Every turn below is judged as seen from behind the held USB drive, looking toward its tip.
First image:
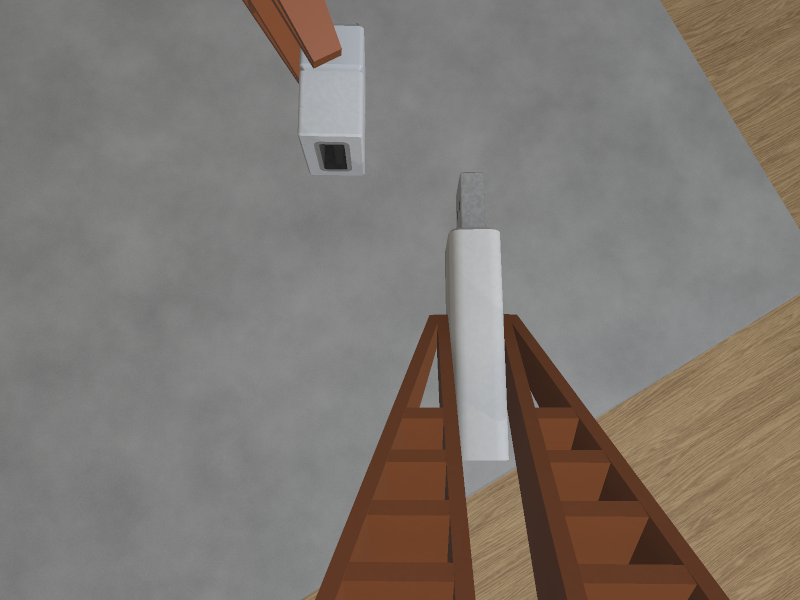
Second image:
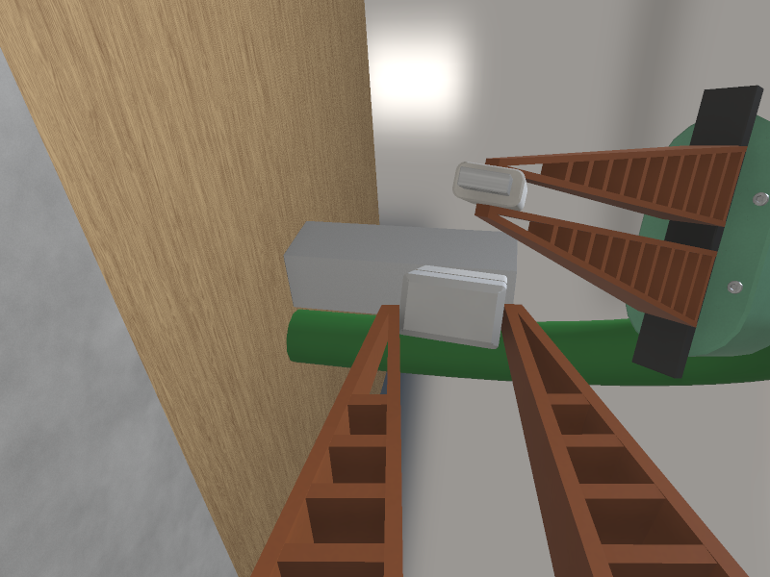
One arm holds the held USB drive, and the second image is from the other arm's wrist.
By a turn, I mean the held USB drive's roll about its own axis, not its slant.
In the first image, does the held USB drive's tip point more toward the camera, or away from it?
away
